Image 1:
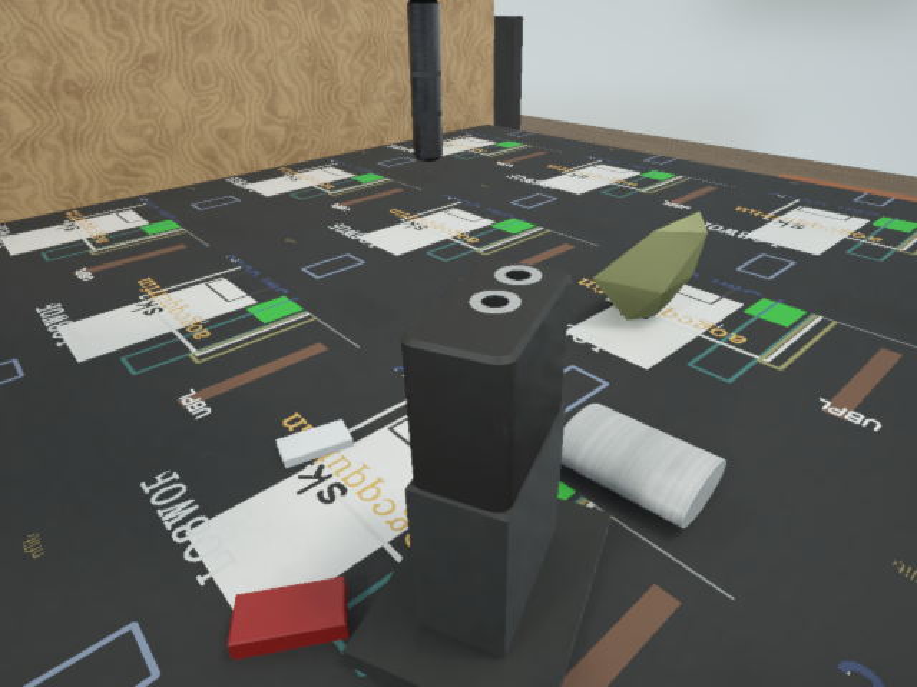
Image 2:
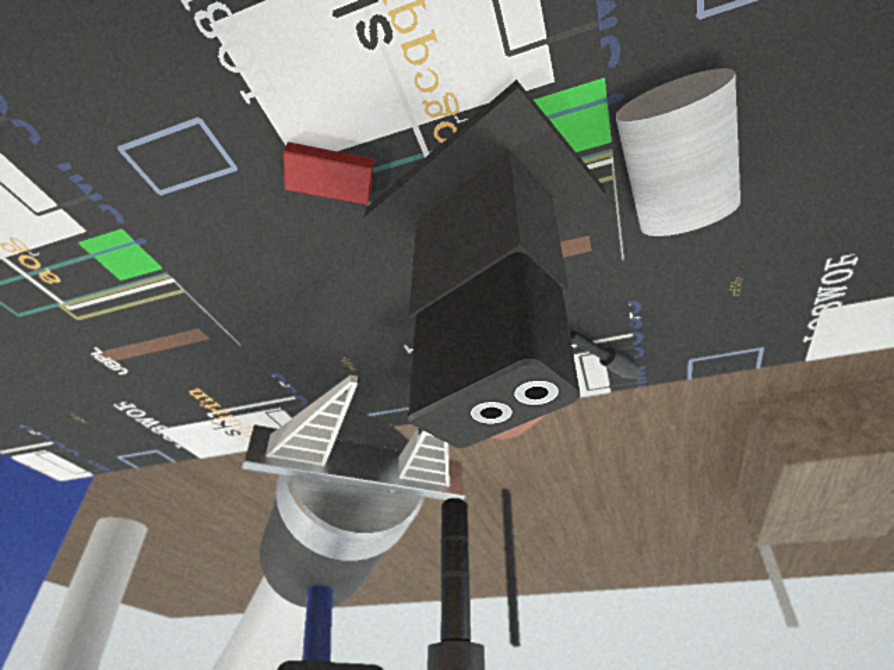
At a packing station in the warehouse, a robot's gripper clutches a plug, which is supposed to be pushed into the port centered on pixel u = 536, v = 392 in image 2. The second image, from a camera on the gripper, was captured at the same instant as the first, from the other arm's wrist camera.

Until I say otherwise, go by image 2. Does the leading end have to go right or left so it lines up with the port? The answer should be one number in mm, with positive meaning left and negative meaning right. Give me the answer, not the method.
-22.3
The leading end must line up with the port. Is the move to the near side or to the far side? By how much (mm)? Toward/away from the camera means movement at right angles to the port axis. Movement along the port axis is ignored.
2.7 mm to the far side
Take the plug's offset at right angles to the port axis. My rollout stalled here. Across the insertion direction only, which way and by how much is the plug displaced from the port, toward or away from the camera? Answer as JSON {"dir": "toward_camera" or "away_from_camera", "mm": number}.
{"dir": "toward_camera", "mm": 2.7}
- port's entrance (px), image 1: [518, 275]
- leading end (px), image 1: [428, 159]
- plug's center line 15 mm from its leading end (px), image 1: [425, 83]
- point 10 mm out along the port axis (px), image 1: [519, 237]
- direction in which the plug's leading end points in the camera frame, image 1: [0.01, 0.86, 0.51]
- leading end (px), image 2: [454, 501]
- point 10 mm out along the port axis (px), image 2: [539, 424]
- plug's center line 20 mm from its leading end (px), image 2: [455, 592]
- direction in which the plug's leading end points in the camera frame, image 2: [0.00, -0.78, 0.63]
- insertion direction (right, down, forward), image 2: [0.02, -0.77, 0.64]
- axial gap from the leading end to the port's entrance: 31.4 mm
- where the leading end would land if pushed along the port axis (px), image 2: [455, 390]
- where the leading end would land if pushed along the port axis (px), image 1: [434, 291]
